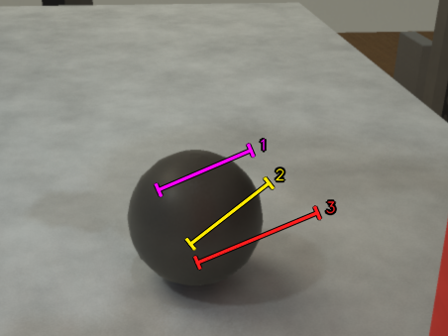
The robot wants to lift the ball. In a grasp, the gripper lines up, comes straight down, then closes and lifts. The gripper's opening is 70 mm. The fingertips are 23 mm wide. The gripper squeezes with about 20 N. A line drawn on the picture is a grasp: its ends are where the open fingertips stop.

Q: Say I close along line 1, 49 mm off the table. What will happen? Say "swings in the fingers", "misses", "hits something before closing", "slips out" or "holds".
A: hits something before closing
